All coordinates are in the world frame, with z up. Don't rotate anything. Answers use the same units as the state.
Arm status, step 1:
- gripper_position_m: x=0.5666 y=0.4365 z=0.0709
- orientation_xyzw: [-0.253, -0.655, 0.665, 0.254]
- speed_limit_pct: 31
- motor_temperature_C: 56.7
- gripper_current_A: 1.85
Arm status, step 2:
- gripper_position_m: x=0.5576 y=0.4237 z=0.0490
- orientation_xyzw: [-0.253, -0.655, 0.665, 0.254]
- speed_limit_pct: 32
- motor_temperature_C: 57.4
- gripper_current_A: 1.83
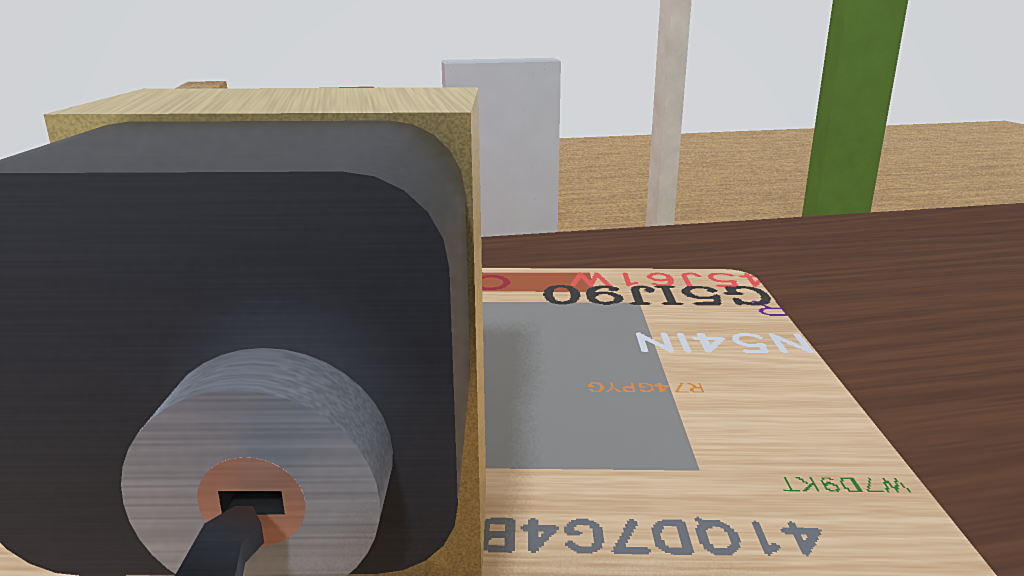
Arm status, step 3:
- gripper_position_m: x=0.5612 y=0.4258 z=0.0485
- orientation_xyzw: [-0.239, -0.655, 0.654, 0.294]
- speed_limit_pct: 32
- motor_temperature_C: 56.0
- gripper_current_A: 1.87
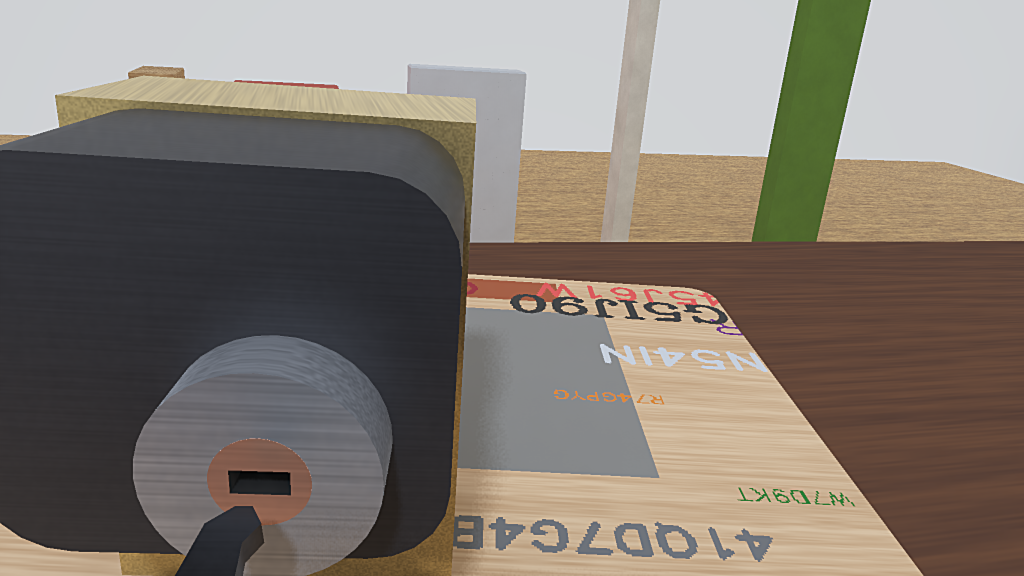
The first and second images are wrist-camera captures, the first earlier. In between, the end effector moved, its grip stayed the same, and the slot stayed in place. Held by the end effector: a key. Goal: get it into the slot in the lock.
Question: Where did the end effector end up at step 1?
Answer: x=0.5666 y=0.4365 z=0.0709

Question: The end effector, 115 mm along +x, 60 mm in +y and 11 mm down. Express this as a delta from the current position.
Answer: x=0.1150 y=0.0600 z=-0.0110
